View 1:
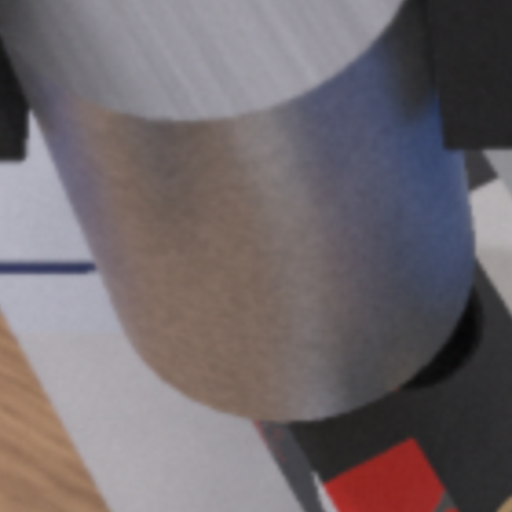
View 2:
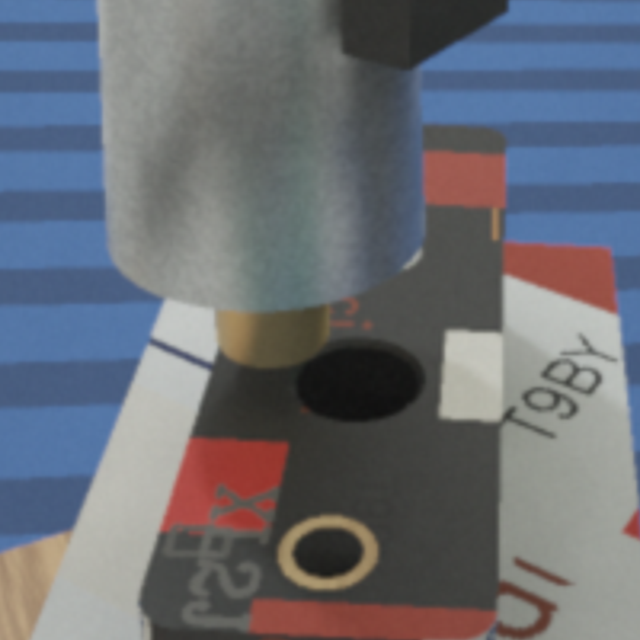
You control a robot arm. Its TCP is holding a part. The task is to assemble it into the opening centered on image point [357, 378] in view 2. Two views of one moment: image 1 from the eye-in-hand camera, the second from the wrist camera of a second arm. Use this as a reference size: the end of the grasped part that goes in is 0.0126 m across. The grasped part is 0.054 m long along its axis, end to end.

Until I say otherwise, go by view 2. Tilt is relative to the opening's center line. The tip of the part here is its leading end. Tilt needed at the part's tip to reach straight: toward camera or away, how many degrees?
Away, 2°
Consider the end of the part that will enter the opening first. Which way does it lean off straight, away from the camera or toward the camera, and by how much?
Toward the camera, 2°
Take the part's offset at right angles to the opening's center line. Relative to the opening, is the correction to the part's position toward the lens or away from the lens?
Toward the lens
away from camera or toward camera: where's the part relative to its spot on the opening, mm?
away from camera, 3.4 mm
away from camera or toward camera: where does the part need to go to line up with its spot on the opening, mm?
toward camera, 3.4 mm
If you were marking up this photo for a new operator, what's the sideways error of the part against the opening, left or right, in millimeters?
Left, 9.3 mm
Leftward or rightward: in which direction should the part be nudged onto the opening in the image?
Rightward
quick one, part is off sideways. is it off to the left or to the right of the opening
to the left
